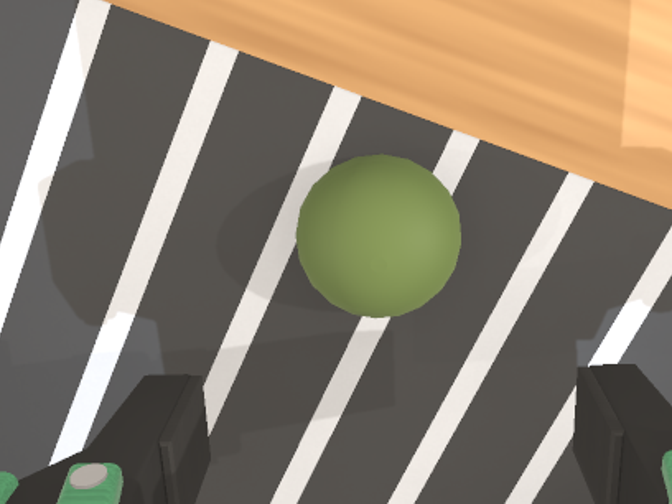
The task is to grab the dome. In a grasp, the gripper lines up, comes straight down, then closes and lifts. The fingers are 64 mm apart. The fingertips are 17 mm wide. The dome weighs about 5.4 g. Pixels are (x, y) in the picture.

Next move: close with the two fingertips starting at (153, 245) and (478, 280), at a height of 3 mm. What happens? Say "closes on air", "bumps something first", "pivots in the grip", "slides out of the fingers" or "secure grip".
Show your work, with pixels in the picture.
Way in: clear.
The fingers overlap it by 13 mm from their tips.
Width at the pads: 31 mm
Once gripped, the pads press on it about 15° from head-on.
Weight: about 5.4 g
Center of mass: (378, 245), 6 mm horizontally from the middle of where it's gripped
The pads can hold that.
Answer: secure grip
